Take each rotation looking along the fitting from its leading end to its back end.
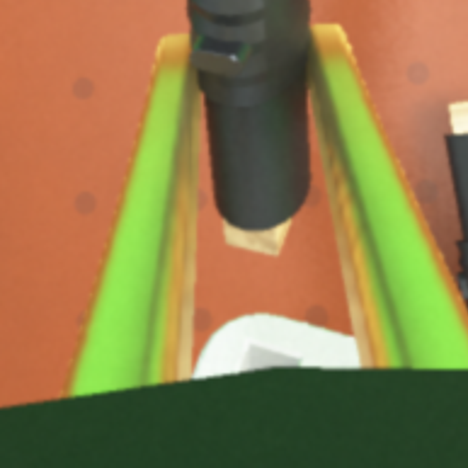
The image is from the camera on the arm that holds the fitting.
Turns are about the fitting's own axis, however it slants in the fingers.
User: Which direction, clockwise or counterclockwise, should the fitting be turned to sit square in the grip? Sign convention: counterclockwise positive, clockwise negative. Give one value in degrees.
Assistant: -21
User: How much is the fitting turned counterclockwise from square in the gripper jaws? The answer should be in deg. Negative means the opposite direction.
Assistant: 21
